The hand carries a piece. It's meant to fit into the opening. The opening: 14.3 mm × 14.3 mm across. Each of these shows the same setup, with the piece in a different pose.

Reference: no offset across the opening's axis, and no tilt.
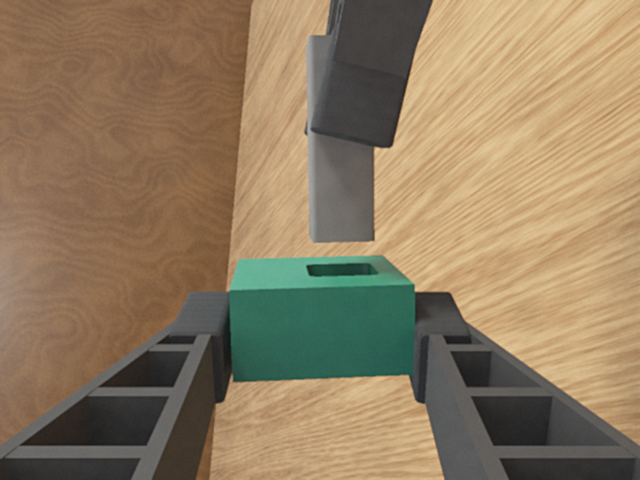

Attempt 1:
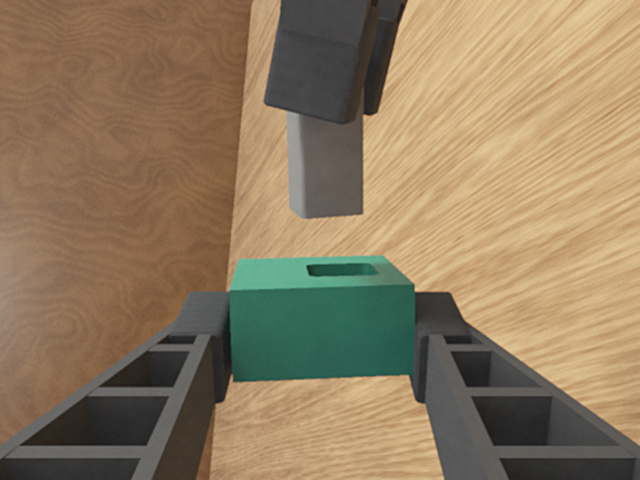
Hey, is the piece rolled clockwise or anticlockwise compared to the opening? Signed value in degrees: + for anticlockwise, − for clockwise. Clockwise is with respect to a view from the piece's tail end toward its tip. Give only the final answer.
10.8
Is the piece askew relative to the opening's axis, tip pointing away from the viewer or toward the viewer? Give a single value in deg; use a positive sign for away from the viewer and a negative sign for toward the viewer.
6.2
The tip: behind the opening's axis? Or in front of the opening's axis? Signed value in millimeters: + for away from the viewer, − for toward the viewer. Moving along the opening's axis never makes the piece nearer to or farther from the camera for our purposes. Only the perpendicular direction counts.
-3.2
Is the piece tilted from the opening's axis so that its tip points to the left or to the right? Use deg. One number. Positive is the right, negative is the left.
0.0
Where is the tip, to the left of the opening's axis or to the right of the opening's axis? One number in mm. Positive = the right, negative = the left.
-3.1
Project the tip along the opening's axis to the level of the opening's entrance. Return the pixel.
x=326, y=272

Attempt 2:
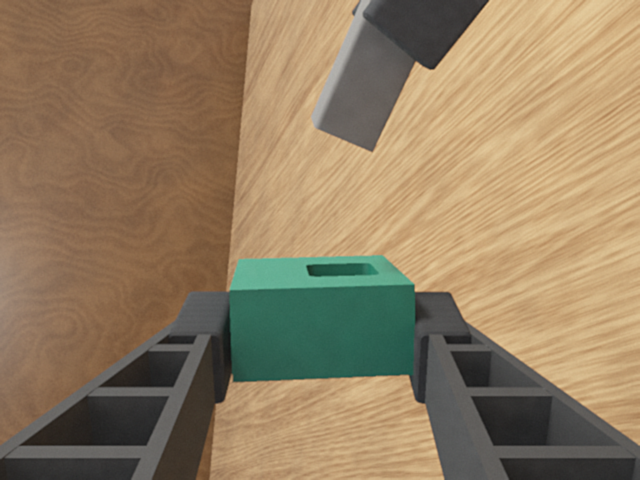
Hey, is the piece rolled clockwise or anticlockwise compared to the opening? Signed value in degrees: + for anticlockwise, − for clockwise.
2.4
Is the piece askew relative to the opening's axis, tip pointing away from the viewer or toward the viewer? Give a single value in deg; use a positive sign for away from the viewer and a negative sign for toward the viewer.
11.0
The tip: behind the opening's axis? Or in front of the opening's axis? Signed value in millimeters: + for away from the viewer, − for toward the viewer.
-1.9
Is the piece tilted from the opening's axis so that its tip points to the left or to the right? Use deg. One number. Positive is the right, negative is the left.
-25.0
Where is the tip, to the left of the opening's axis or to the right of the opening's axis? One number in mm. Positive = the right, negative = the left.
0.3
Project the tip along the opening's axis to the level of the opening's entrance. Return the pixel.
x=342, y=271

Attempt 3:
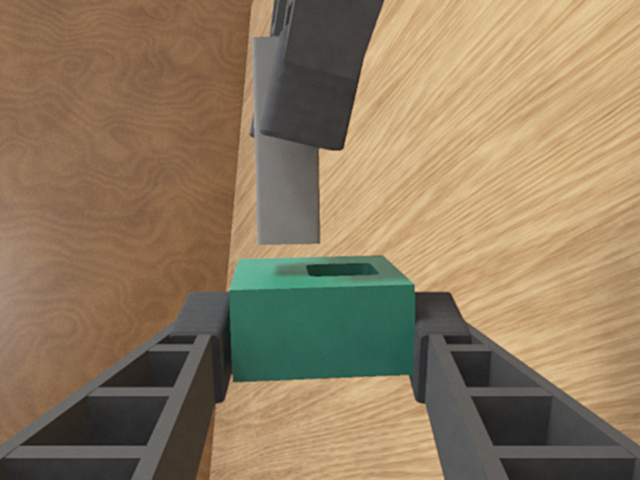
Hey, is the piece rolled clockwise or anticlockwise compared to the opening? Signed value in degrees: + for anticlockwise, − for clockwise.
-3.9
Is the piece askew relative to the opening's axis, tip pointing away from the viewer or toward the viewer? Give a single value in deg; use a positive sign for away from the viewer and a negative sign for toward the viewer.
-1.1
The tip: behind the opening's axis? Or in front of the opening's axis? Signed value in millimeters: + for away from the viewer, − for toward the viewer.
-0.8
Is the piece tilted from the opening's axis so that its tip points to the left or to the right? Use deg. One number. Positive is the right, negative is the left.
0.0
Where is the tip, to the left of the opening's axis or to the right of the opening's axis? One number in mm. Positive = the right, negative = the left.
-10.6
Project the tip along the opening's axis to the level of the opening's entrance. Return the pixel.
x=290, y=270

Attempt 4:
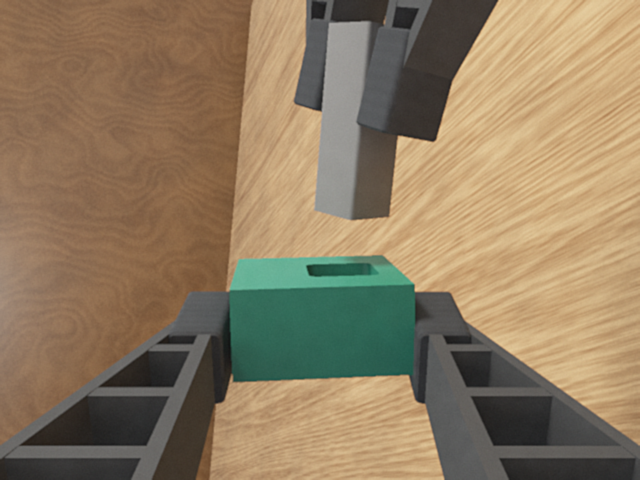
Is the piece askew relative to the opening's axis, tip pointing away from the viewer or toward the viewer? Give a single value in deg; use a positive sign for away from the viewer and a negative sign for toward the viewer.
4.5
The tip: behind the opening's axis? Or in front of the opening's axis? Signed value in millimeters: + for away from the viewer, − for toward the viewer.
10.0
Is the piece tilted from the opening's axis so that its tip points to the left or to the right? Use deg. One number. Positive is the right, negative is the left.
-5.7
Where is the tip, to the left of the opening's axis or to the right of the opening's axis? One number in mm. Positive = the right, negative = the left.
2.4
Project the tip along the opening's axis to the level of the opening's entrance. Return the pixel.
x=352, y=261

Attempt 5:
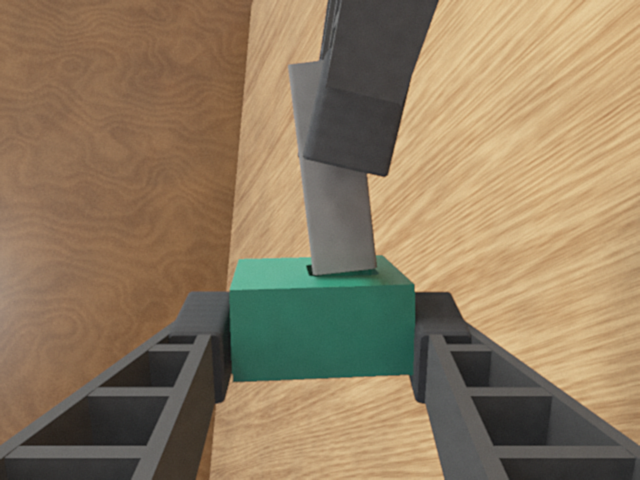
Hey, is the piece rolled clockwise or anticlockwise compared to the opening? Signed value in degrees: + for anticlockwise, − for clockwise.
-6.4
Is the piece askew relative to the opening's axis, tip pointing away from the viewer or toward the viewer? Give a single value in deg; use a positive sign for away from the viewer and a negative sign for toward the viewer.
0.5
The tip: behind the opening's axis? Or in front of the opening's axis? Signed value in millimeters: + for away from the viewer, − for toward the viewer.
-4.4
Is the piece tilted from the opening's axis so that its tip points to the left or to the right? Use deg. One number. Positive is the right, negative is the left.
5.8
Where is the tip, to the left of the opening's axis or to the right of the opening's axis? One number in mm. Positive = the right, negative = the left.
0.8
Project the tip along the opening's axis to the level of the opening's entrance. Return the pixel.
x=345, y=273
